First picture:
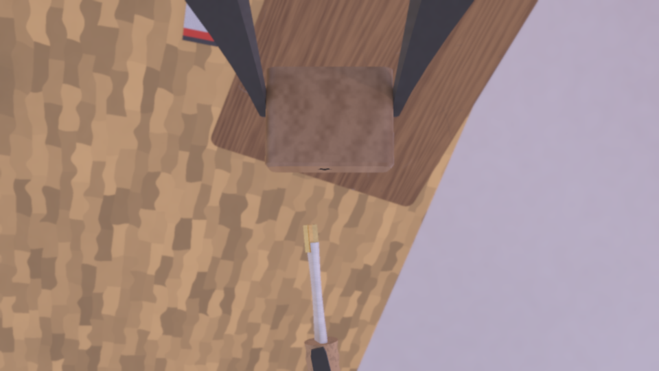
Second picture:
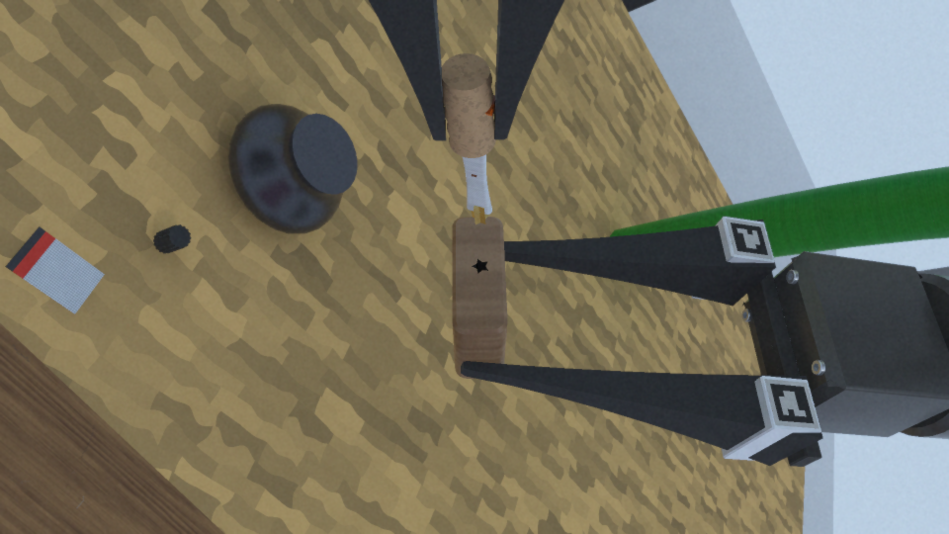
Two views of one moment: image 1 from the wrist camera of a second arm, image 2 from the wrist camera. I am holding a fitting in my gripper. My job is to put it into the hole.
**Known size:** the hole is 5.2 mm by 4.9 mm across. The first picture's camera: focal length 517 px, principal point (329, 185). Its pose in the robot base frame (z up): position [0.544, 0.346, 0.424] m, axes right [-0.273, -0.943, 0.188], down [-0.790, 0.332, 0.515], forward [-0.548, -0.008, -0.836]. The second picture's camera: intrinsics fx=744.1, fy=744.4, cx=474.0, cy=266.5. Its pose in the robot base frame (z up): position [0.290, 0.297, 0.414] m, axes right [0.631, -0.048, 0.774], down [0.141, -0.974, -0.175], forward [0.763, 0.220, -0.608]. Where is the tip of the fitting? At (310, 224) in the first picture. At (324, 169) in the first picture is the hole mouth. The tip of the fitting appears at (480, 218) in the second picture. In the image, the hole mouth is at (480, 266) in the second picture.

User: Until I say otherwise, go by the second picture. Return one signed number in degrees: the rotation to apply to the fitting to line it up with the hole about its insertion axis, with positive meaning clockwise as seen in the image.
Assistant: -19
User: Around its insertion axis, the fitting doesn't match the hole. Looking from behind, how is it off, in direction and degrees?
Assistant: Clockwise by 19°
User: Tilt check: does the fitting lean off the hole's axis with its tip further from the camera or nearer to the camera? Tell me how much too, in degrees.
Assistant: further, 5°
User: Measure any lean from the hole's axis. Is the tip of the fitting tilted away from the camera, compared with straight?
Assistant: Yes
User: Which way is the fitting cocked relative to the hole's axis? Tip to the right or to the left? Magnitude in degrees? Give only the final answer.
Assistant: right, 3°
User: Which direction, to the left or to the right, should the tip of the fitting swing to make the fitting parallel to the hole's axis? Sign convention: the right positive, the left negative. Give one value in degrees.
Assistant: -3
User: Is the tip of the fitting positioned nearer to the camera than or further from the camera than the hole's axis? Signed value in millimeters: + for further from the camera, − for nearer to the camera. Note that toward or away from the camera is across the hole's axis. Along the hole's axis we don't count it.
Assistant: 4.4
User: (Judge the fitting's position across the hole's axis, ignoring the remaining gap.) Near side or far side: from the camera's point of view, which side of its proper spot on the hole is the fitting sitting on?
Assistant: Far side
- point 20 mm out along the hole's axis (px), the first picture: (324, 232)
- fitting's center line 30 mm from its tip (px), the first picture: (319, 320)
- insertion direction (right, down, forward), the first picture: [0.00, -0.99, 0.12]
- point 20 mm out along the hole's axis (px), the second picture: (481, 226)
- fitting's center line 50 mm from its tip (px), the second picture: (468, 101)
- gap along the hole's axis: 17.7 mm
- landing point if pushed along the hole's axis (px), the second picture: (480, 253)
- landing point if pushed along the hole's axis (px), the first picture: (311, 169)
